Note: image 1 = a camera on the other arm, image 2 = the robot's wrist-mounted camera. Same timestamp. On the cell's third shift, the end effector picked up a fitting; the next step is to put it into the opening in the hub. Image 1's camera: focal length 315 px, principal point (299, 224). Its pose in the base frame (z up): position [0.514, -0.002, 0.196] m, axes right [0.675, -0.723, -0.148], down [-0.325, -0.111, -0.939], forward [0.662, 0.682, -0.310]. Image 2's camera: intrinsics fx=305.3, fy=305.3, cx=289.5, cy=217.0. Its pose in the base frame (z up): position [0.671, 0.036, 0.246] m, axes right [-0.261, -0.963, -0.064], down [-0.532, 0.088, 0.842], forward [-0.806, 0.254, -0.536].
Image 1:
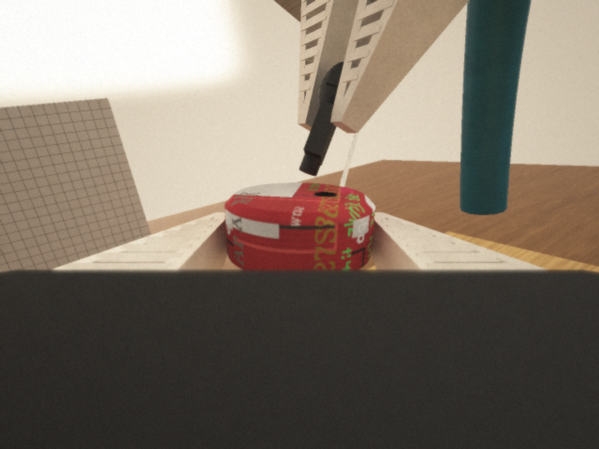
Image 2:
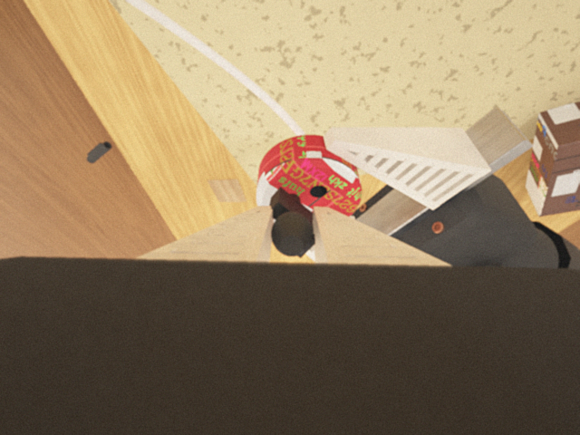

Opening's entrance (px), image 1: (325, 194)
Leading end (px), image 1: (307, 172)
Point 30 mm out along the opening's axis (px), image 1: (330, 78)
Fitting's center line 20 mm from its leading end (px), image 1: (331, 110)
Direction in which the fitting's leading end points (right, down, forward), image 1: [-0.36, 0.93, 0.03]
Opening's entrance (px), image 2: (318, 191)
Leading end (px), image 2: (292, 200)
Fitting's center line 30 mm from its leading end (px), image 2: (291, 239)
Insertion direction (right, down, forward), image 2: [-0.02, -0.76, 0.65]
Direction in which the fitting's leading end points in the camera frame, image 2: [0.02, -0.41, 0.91]
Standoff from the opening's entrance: 5 mm
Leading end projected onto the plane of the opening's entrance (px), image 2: (292, 191)
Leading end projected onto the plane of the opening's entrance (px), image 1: (307, 188)
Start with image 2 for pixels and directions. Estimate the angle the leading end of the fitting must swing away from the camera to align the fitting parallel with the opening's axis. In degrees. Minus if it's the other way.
-25.4
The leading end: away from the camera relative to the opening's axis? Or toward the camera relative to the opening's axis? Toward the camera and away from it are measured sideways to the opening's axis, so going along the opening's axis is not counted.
Toward
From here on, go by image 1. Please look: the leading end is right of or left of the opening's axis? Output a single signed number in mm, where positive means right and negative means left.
-5
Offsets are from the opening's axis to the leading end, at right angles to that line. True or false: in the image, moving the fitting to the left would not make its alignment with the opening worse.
False
